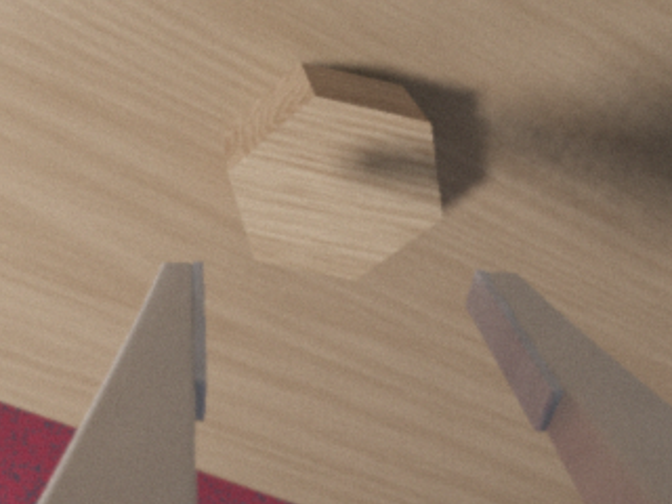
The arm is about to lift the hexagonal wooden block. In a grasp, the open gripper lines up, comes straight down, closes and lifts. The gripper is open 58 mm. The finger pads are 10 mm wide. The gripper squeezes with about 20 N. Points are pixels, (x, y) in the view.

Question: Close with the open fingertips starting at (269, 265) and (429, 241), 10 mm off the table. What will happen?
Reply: It slips out as the fingers close.
